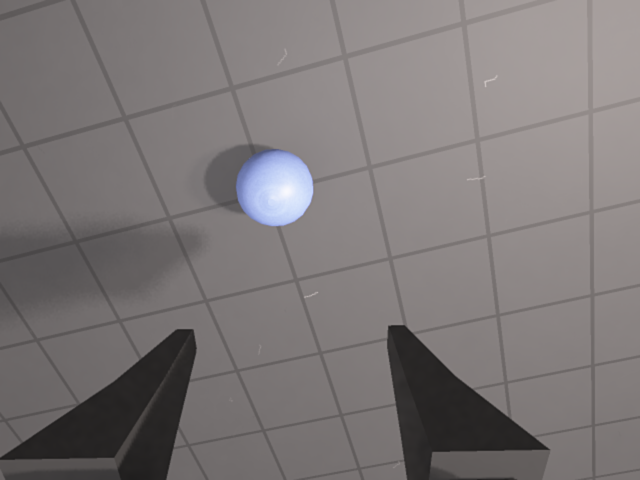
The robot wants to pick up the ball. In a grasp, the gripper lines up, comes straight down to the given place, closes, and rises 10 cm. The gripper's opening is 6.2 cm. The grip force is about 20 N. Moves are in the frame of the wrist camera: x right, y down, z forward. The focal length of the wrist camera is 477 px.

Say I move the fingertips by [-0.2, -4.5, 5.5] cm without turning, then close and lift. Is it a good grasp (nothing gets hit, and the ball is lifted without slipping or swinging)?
No
